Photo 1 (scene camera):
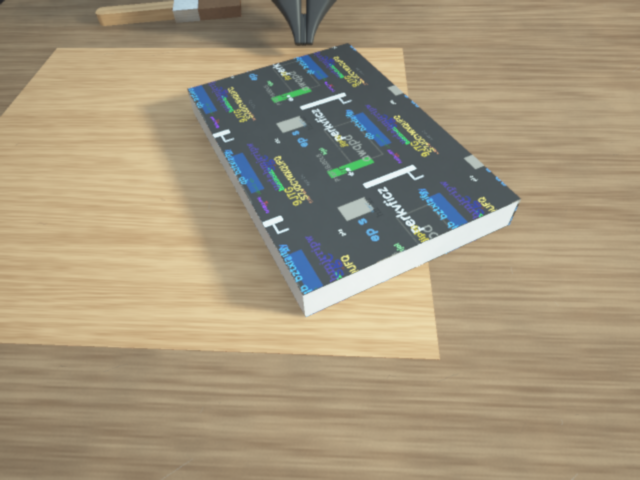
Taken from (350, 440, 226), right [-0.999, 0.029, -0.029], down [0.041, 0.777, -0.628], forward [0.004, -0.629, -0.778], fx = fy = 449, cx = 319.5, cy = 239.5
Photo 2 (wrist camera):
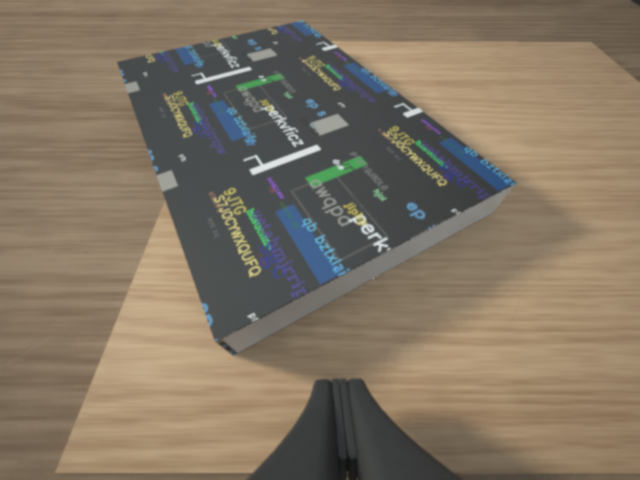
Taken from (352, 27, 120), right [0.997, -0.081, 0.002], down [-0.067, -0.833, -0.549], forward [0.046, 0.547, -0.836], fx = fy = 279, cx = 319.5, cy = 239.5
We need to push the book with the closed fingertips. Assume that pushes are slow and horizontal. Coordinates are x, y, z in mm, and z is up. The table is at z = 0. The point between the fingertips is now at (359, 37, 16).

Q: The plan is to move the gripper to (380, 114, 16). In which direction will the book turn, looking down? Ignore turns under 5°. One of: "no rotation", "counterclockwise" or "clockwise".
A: counterclockwise

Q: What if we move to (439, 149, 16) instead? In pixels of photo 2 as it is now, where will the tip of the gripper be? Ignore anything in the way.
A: (455, 150)
